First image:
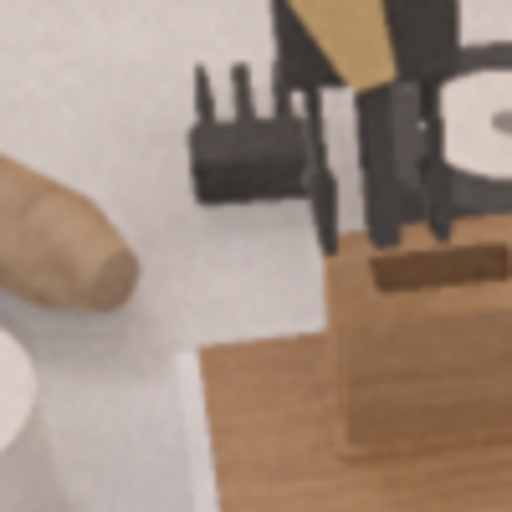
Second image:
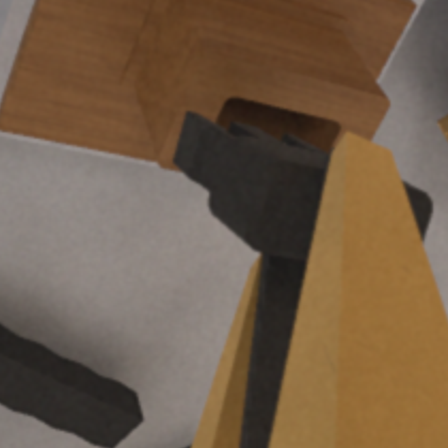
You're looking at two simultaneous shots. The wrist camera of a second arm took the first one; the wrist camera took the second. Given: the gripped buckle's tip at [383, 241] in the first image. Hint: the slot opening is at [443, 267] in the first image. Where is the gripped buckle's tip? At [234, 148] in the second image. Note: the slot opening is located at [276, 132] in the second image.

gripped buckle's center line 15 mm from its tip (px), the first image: [374, 130]
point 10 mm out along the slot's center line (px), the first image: [444, 208]
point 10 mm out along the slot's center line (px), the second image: [295, 170]
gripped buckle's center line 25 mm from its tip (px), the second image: [307, 197]
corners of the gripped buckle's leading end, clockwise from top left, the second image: [186, 110], [294, 135], [280, 185], [171, 163]
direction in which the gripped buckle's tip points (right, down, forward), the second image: [-0.49, -0.29, 0.82]
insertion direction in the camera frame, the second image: [-0.36, -0.61, 0.71]
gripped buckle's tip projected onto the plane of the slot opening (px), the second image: [224, 125]
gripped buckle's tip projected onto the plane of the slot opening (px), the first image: [384, 278]
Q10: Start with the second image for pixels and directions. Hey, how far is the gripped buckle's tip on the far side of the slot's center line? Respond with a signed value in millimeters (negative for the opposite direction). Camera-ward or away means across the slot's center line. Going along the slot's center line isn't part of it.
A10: -5
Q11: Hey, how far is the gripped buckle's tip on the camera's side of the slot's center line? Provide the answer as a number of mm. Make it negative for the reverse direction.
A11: 5
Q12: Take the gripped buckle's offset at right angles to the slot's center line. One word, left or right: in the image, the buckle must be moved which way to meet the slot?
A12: right
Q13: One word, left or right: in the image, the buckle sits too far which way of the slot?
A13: left
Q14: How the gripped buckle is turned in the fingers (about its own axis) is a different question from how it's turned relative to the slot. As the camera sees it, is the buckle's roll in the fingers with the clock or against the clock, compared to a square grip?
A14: with the clock
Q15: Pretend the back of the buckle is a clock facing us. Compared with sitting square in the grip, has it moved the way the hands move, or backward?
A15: It has moved the way the hands move, 2.5°.
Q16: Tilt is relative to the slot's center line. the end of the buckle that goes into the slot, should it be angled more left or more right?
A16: right
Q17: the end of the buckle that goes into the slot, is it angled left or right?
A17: left
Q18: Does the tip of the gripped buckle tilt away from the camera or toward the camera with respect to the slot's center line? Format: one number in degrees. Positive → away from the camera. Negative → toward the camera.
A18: 15.2
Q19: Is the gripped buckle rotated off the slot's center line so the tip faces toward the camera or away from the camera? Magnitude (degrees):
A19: away, 15.2°
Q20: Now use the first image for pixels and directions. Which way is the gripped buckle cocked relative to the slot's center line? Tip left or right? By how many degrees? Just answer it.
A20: right, 3.8°
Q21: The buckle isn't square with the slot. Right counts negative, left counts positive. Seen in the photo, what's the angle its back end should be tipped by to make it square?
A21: -3.8°
